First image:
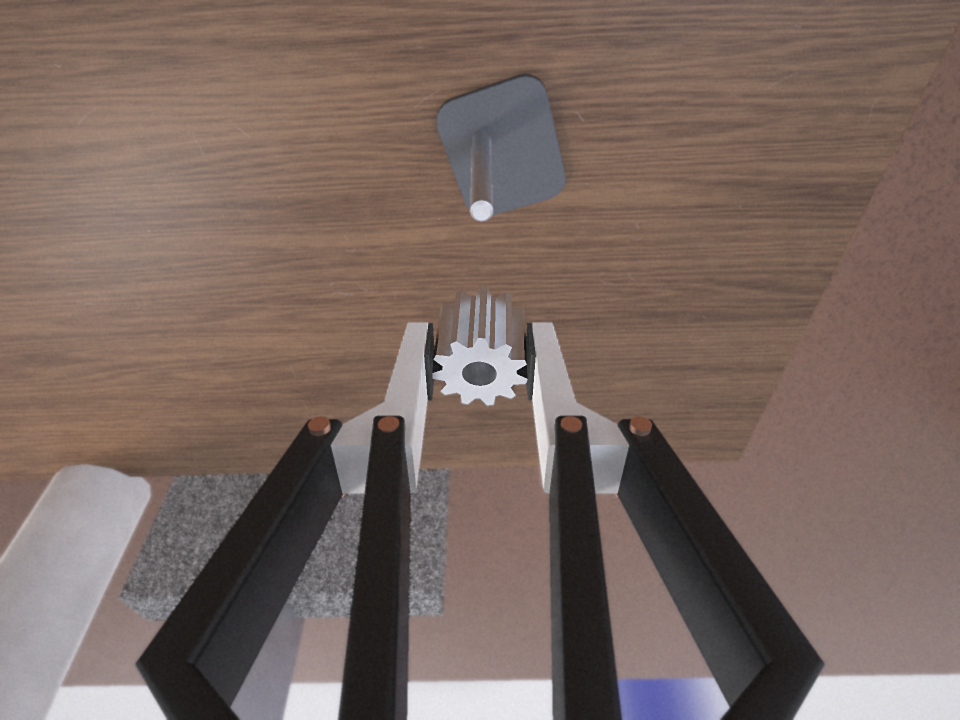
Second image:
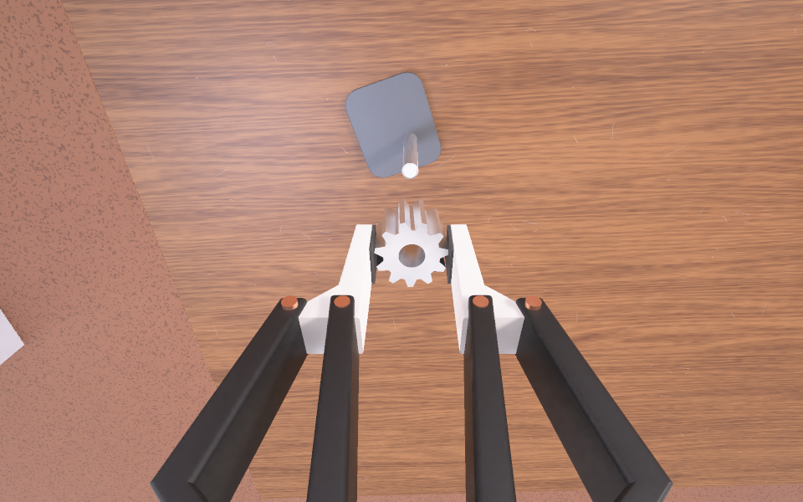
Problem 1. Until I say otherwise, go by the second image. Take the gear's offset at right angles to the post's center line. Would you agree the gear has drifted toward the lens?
No

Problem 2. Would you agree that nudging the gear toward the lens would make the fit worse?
No

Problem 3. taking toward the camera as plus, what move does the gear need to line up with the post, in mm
+2 mm

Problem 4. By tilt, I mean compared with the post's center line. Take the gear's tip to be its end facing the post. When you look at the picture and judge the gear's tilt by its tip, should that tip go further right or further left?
The tip should go further right.

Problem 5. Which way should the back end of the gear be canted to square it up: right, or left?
It should be canted left.
